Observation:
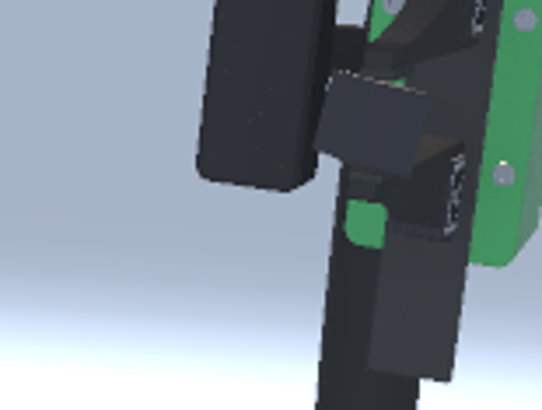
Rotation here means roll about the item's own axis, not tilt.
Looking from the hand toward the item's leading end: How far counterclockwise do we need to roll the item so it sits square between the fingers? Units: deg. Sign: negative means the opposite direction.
-8.2

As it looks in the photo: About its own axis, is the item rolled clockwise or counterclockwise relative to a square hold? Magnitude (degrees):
clockwise, 8.2 deg
